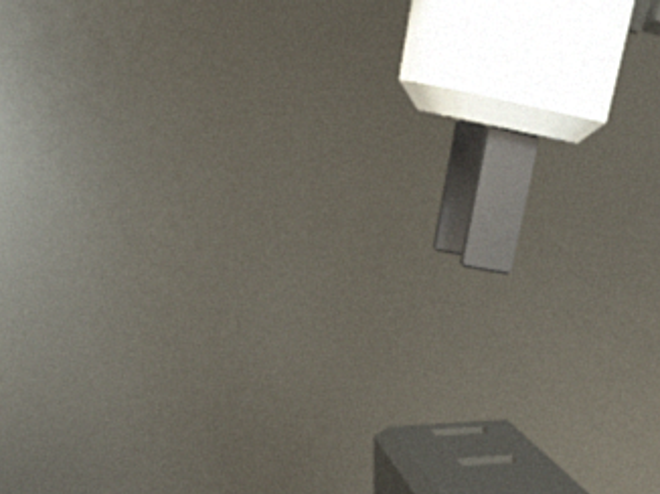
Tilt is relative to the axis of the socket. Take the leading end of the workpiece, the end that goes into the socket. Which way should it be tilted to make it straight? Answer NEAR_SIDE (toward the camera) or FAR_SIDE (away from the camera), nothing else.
FAR_SIDE
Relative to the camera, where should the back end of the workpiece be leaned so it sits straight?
Toward the camera
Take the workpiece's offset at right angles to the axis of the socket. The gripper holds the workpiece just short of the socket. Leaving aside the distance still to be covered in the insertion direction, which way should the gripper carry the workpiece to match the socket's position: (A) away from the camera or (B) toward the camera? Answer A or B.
B
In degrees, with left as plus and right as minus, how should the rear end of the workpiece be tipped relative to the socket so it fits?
+10°
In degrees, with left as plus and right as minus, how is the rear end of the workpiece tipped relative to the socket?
-10°
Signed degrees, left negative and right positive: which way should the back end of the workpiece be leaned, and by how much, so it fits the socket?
-10°
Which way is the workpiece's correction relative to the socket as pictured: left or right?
Right
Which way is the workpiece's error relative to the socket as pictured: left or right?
Left
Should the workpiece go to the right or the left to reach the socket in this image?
The right
